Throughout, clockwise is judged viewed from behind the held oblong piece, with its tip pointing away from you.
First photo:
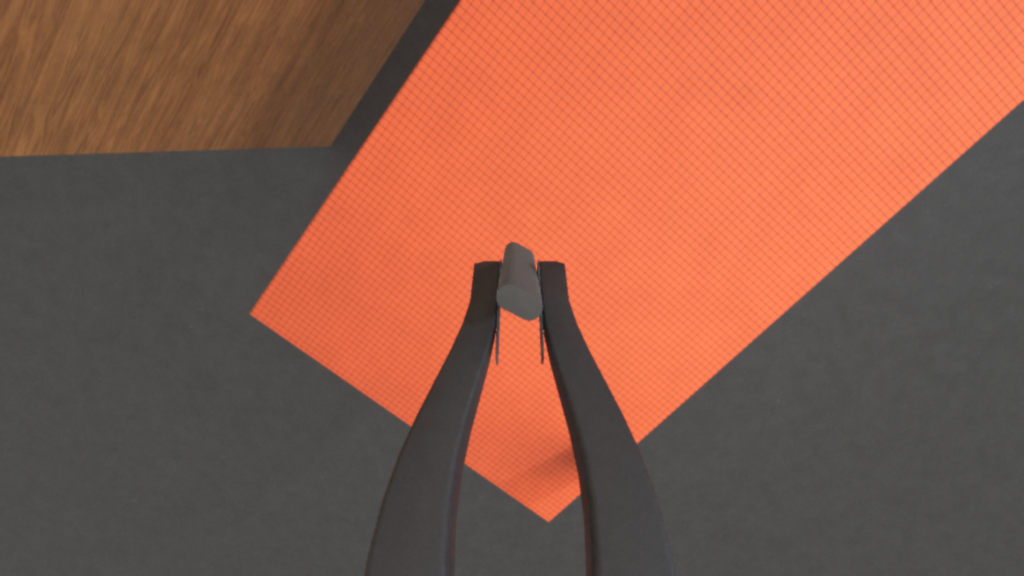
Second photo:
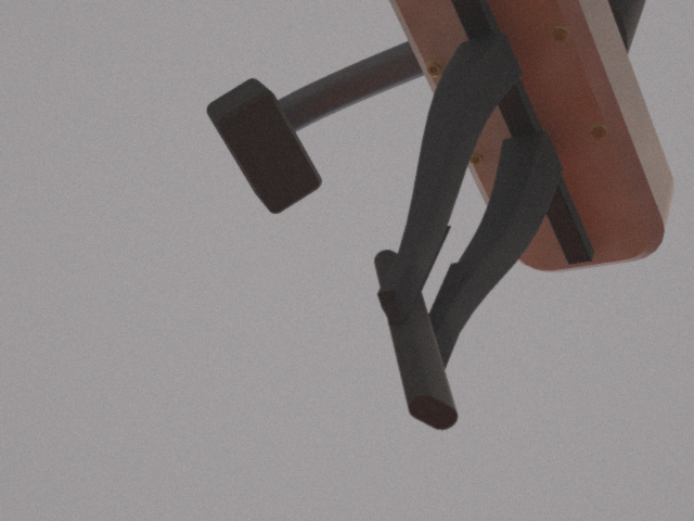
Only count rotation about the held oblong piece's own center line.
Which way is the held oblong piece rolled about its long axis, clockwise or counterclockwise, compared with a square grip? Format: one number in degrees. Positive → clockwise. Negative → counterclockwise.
+29

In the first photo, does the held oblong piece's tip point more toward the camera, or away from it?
Away

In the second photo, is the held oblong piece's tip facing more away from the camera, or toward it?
Toward

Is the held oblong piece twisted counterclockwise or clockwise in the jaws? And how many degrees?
29° clockwise
